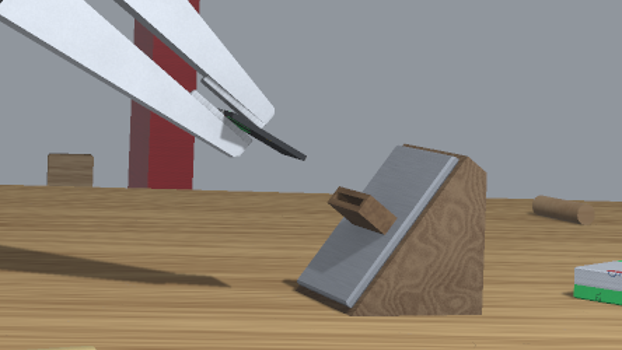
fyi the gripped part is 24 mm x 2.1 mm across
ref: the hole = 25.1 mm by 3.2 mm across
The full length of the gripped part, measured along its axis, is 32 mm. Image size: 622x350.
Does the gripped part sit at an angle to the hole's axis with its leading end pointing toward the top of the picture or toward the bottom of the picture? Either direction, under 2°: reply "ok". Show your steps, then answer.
Leading end at (294, 155)
30 mm back along its center line: (227, 115)
If it were straight, that would be at (234, 104)
The difference has a component of 12.8 px toward the bottom of the picture
At about 2.77 px/mm, that's 12.8 / 2.77 = 4.6 mm
Its back end leans asin(4.6 / 30) = 9° that way, so its leading end points toward the top of the picture
Answer: up

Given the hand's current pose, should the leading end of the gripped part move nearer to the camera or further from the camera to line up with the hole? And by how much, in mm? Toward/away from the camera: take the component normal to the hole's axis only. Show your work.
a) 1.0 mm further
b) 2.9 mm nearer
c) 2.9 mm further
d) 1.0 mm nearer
Leading end at (294, 155), hole at (348, 198)
Gap along the axis ≈ 28.0 mm
Pushed straight in, it lands at (349, 201)
Its miss has a component of 3.0 px nearer to the camera
Scale that way ≈ 1.02 px/mm
Offset = 3.0 / 1.02 = 2.9 mm
Answer: c

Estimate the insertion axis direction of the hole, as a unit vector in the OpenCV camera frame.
[0.74, 0.64, 0.22]

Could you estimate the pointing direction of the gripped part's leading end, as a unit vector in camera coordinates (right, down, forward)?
[0.83, 0.51, 0.24]

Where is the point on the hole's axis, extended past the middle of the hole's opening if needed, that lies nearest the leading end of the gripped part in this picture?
(293, 152)
